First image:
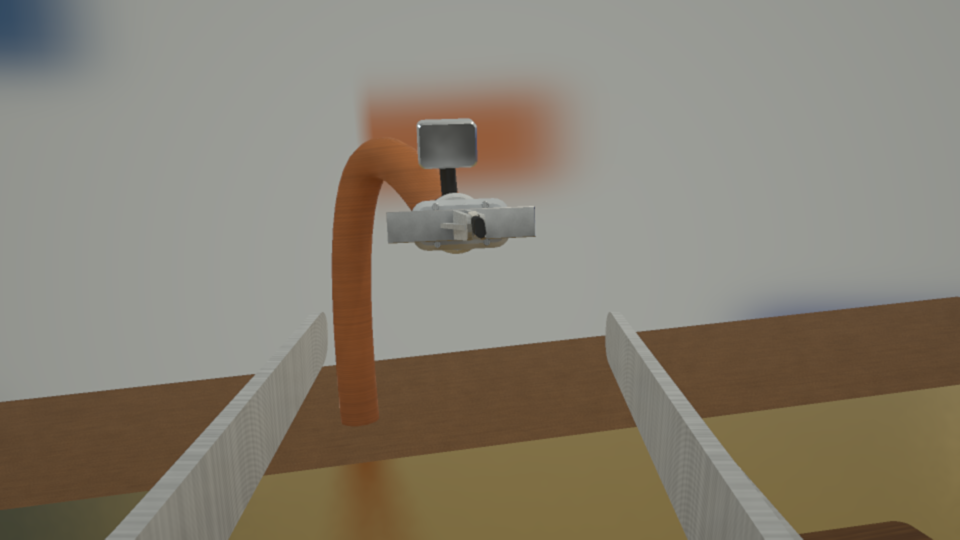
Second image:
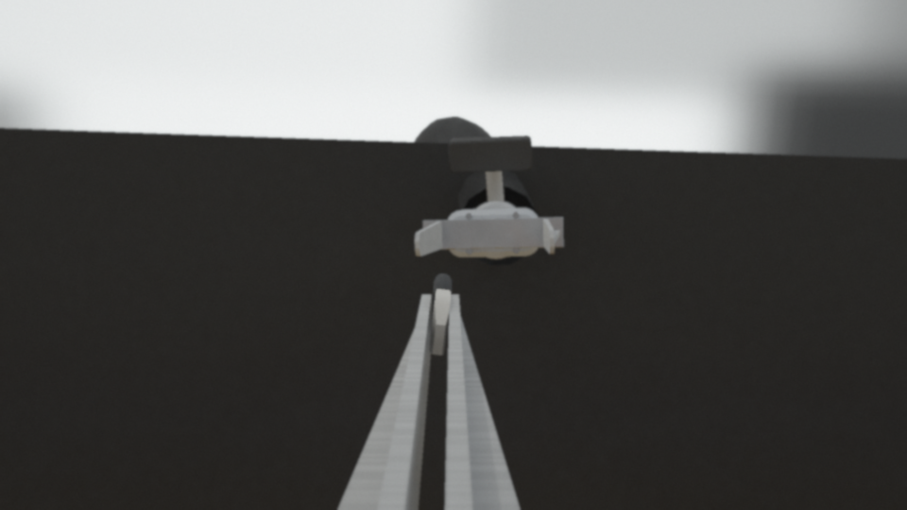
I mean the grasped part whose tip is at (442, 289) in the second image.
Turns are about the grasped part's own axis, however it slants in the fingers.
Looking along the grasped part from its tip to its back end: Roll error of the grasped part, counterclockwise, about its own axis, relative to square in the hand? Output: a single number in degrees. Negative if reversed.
7

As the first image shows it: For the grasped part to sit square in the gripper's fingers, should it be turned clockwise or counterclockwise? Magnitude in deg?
clockwise, 7°
